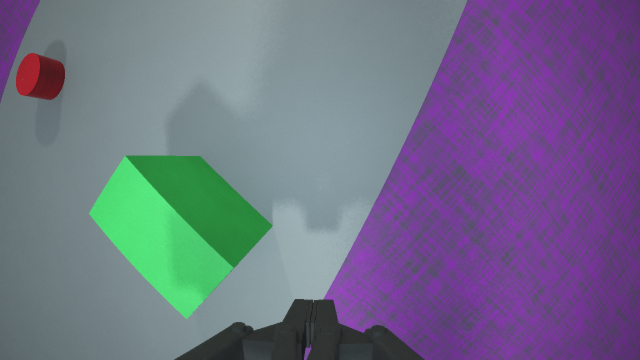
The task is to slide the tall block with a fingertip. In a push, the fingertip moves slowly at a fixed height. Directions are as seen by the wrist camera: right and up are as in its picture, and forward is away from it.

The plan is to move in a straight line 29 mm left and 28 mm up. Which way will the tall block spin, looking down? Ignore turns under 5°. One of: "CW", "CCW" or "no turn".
CCW

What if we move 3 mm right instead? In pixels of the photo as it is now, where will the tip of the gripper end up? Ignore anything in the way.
(321, 310)

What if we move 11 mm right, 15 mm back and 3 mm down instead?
(343, 333)

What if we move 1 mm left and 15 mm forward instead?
(312, 297)

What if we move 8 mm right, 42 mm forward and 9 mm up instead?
(332, 262)
